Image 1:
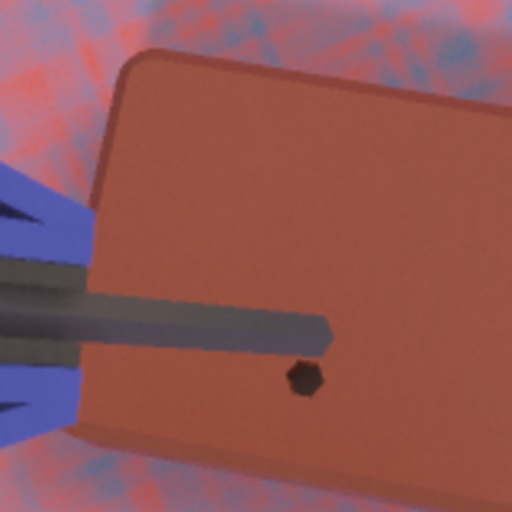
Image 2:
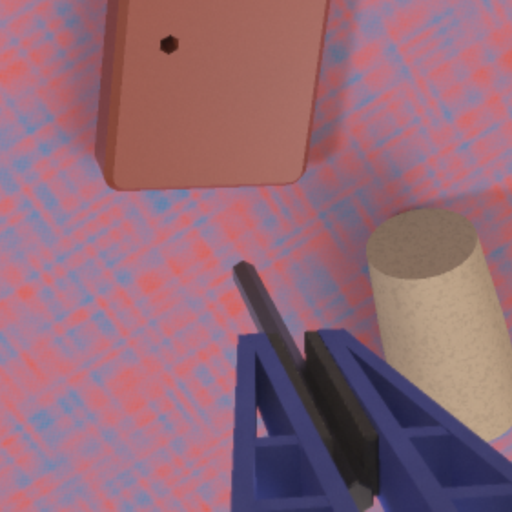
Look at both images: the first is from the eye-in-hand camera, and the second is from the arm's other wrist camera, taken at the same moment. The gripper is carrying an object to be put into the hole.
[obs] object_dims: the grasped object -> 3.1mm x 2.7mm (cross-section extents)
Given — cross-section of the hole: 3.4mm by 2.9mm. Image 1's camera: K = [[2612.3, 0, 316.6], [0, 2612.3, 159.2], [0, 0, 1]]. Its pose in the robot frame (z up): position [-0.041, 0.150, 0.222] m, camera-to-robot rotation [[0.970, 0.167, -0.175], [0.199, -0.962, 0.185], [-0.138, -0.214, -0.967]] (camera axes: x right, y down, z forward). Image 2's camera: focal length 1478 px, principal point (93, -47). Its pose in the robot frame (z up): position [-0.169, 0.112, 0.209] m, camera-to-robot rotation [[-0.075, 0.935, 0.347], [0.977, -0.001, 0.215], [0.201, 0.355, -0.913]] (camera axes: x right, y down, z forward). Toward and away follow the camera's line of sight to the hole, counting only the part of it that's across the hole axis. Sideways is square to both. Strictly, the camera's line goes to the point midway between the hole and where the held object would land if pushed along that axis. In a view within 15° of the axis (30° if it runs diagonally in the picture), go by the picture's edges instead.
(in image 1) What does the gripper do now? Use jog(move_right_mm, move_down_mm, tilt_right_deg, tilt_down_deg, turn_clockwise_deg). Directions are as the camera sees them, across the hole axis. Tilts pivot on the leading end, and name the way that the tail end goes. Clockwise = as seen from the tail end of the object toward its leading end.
jog(-7.8, -4.1, 17, -6, 5)
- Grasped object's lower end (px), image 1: (314, 336)
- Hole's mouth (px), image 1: (305, 378)
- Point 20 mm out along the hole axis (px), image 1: (267, 343)
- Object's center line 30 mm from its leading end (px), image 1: (79, 316)
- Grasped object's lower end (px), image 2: (243, 271)
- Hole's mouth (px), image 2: (169, 44)
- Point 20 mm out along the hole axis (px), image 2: (204, 102)
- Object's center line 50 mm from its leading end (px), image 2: (329, 441)
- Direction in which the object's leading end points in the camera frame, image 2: [-0.06, -0.10, 0.99]
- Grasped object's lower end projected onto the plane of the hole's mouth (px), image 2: (148, 94)
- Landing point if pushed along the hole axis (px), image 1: (398, 426)
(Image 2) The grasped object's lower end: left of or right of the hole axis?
Left
